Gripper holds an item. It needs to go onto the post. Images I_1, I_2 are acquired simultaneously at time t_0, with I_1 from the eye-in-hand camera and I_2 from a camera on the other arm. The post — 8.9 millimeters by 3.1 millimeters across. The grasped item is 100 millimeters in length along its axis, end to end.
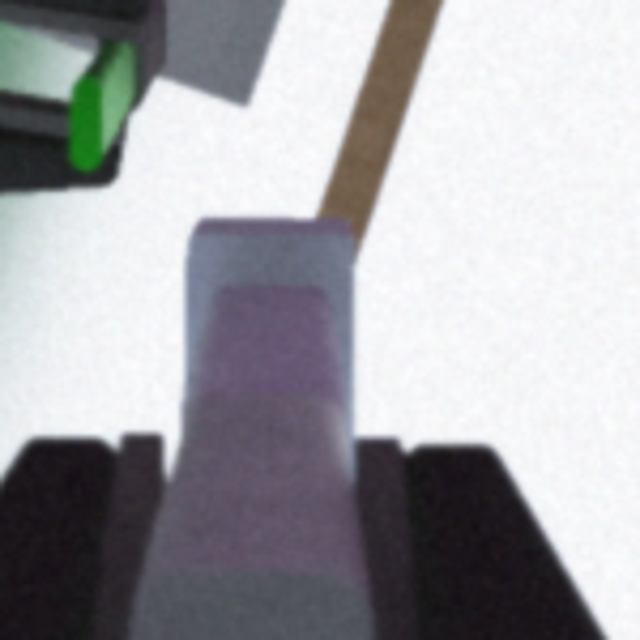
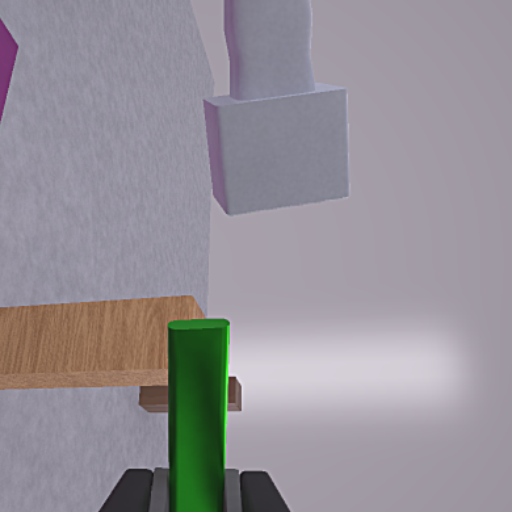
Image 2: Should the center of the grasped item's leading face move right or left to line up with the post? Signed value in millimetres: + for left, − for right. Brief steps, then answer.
Leading end at (278, 197), post at (198, 323)
Gap along the axis ≈ 13.5 mm
Pushed straight on, it lands at (273, 273)
Its miss has a component of 71.9 px right
Scale that way ≈ 6.41 px/mm
Offset = 71.9 / 6.41 = 11.2 mm
Final answer: 11.2
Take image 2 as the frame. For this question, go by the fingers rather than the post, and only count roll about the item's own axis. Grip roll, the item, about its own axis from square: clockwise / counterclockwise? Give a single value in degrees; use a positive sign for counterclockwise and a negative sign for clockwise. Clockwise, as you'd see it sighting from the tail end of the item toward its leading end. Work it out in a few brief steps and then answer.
Across its leading end, its midline runs from (219, 205) to (335, 188)
Square in the fingers, that would run from (219, 205) to (335, 188)
So it's rolled about 0°
Final answer: 0
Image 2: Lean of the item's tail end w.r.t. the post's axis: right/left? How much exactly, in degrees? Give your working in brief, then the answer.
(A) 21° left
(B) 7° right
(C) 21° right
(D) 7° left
Leading end at (278, 197)
20 mm back along its center line: (269, 70)
If it were straight, that would be at (285, 69)
The difference has a component of 15.8 px left
At about 6.61 px/mm, that's 15.8 / 6.61 = 2.4 mm
Its tail end leans asin(2.4 / 20) = 7° that way, so its leading end points right
Final answer: D
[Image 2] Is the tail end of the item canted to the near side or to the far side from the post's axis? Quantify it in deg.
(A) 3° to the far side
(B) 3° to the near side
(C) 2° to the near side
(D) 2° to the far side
C
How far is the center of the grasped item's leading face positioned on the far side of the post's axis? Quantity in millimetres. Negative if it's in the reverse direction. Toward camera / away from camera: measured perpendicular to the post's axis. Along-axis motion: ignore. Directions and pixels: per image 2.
20.9
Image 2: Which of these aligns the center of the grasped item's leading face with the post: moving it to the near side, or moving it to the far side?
near side
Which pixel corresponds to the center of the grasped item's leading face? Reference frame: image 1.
(271, 330)
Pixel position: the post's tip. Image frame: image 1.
(86, 123)
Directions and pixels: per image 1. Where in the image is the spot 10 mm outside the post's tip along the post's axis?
(75, 142)
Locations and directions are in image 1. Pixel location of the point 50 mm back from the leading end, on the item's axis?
(265, 449)
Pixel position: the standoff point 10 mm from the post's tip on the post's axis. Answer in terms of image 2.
(199, 256)
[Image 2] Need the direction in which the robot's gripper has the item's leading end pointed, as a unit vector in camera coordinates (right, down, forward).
[0.12, 0.93, 0.35]
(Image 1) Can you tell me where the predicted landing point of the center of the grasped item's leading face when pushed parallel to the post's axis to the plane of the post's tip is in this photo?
(272, 290)
